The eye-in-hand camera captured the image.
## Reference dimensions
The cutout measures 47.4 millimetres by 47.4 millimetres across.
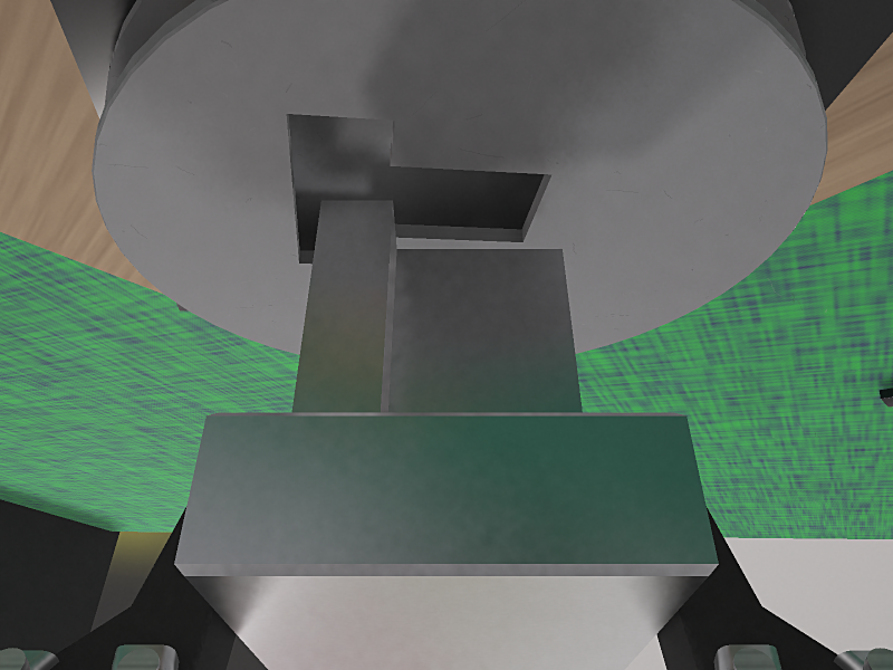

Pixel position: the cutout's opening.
x=417, y=205

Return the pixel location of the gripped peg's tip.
x=446, y=281

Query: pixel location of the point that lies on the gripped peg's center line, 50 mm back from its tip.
x=446, y=536

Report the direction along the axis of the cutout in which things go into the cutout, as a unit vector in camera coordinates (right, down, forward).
[-0.04, -0.91, 0.42]

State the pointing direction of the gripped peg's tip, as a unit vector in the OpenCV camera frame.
[0.00, -0.81, 0.58]

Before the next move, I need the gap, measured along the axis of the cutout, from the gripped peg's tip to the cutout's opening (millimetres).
15.1 mm

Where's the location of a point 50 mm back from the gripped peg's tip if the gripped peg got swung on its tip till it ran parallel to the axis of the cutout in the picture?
x=458, y=551

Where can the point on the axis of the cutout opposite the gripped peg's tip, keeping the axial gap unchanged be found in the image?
x=419, y=273

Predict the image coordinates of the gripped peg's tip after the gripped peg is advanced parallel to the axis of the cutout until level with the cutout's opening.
x=443, y=214

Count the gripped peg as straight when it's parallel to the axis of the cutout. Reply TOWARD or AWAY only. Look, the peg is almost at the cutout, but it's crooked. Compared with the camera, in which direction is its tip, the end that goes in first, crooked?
AWAY

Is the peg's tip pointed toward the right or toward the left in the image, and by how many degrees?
Toward the right, 2°

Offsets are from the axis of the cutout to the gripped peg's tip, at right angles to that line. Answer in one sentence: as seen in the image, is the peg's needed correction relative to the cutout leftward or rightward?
Its needed correction is leftward.

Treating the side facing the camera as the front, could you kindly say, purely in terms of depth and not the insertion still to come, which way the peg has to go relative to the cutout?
Toward the front

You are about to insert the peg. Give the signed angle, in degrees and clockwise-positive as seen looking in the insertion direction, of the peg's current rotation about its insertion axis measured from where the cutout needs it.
-8°

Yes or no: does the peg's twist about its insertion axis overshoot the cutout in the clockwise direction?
No
